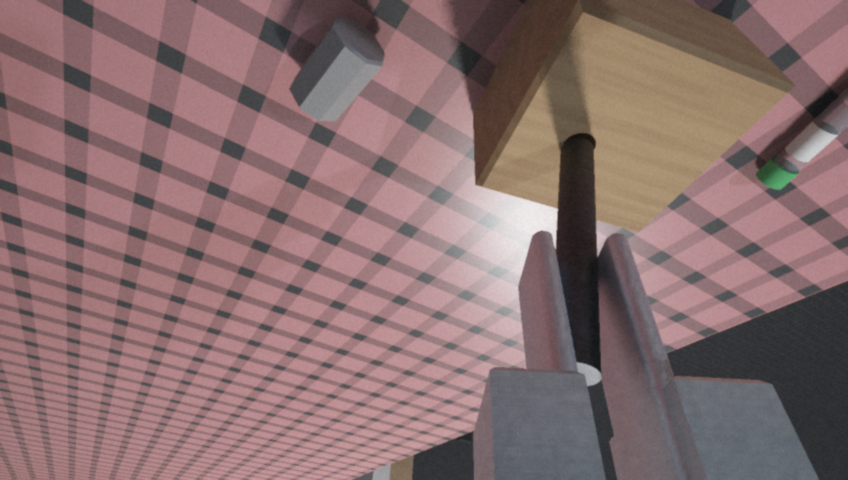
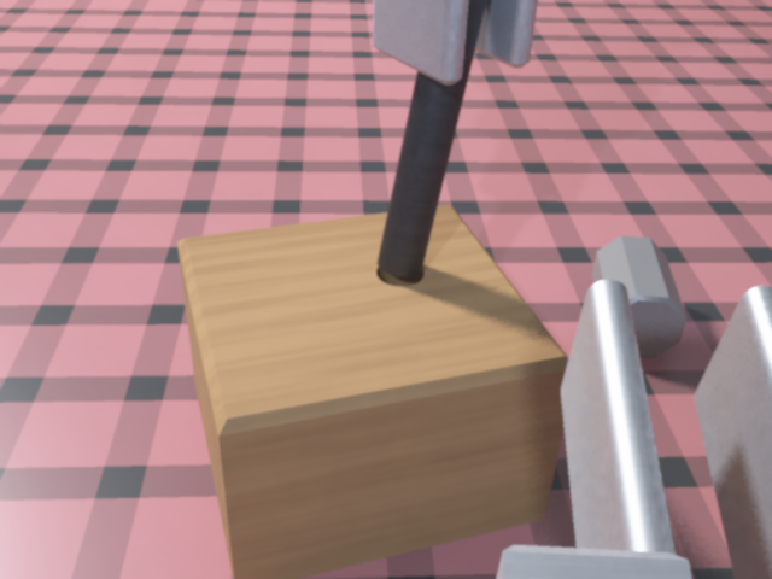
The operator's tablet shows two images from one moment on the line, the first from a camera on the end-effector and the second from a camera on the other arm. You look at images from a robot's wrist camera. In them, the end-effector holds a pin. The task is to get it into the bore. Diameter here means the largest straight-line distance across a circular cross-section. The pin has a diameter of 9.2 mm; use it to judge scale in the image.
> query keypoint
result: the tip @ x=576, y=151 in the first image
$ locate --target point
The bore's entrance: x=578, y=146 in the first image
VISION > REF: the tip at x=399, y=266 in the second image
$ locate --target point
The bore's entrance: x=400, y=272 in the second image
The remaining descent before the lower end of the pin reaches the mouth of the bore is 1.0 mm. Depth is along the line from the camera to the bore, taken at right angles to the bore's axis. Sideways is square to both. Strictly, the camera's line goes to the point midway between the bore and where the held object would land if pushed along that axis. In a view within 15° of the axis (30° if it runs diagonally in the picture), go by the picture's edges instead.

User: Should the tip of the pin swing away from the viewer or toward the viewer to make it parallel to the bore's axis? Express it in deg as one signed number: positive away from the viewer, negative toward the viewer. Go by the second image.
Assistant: 6

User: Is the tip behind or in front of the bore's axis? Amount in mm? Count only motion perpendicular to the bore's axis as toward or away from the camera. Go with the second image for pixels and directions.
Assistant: 1 mm behind

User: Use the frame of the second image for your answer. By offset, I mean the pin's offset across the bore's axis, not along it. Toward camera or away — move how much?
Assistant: 1 mm toward the camera.

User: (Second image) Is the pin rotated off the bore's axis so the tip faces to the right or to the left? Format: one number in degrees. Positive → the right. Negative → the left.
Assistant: -9

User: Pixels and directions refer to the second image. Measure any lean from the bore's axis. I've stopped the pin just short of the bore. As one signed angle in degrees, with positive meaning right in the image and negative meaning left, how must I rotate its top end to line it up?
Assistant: -9°

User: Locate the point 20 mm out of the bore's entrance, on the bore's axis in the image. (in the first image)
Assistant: x=592, y=193

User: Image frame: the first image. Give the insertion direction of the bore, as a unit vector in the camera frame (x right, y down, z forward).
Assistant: [0.05, -0.75, 0.66]

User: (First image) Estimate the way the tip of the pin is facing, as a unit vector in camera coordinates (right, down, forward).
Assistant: [0.24, -0.72, 0.65]

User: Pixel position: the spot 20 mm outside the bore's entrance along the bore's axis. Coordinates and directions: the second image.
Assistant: x=404, y=183

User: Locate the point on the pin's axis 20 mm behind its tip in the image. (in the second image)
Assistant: x=420, y=174

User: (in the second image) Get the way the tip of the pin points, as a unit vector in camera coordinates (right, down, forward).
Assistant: [-0.19, 0.86, 0.48]

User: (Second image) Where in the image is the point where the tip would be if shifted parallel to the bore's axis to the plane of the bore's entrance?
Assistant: x=399, y=270

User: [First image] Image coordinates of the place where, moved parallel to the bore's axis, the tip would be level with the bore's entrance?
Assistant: x=576, y=149
